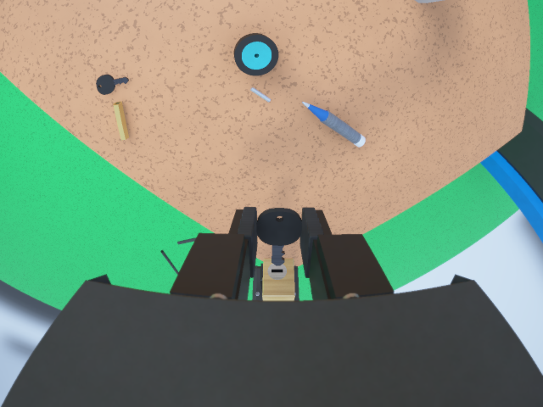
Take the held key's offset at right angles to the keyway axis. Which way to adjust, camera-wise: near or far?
Far.
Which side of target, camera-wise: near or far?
Near.
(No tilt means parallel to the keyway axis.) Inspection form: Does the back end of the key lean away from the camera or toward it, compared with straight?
The back end leans 16° away from the camera.
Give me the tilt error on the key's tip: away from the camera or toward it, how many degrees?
Toward the camera, 16°
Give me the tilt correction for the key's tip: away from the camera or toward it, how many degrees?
Away from the camera, 16°
